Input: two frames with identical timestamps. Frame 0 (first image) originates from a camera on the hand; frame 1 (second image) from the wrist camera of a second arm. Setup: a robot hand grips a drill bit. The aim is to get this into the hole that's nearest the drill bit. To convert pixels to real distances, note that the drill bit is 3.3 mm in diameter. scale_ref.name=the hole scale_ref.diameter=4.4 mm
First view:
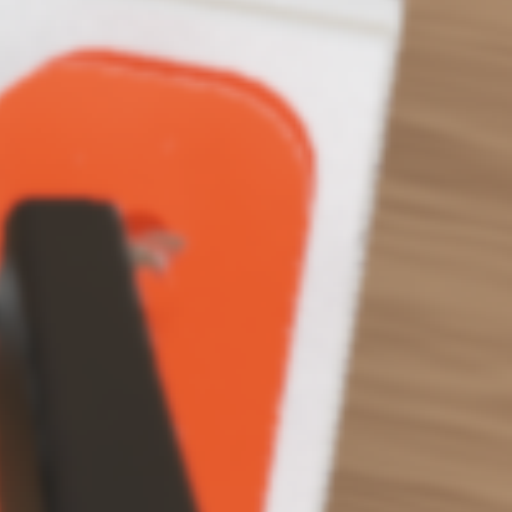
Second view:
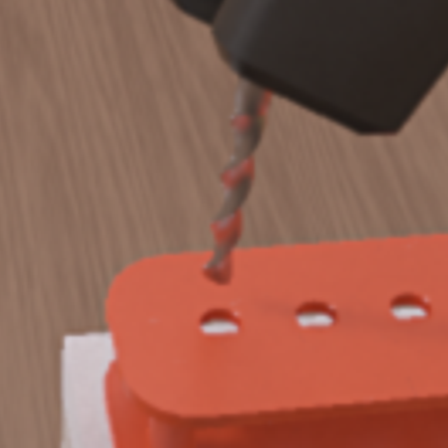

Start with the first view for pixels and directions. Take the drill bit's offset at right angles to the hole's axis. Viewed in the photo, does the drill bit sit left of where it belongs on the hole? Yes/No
No

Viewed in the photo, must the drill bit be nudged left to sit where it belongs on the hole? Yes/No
Yes

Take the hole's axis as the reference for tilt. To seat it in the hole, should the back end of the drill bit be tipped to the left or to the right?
right
